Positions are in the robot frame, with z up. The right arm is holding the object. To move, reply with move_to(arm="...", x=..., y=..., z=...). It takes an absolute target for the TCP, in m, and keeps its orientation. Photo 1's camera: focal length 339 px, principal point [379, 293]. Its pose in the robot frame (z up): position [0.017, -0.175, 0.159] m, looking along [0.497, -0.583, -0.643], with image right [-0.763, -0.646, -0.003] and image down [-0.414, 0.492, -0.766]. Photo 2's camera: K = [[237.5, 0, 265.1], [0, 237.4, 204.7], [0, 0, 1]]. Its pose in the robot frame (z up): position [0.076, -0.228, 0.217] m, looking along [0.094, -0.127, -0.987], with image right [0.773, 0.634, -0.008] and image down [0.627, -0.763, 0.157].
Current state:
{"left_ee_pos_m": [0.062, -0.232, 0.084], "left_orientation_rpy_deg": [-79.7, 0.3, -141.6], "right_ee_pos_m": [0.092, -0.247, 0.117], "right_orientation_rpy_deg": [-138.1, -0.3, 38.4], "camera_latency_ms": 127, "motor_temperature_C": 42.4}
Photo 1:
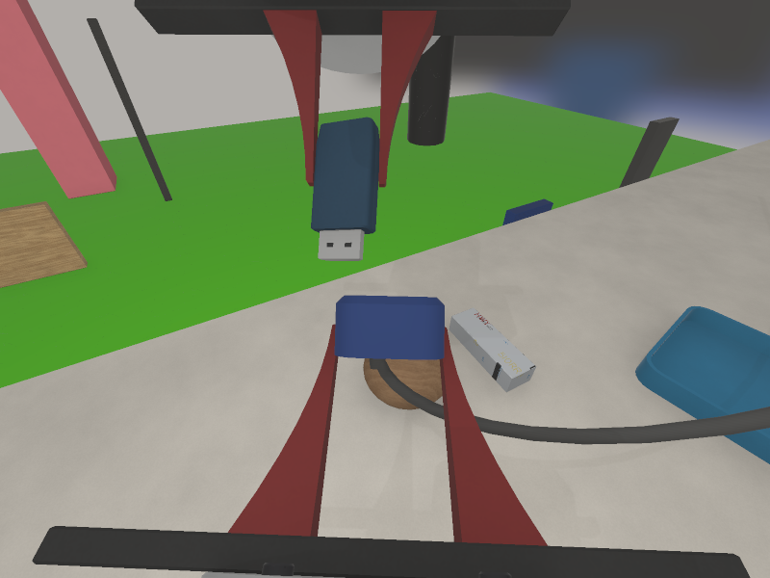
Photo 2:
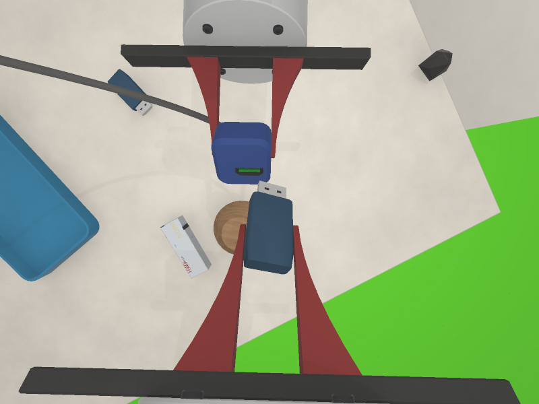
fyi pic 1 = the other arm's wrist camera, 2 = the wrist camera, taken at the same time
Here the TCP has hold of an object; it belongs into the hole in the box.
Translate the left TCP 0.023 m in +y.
move_to(arm="left", x=0.062, y=-0.209, z=0.084)
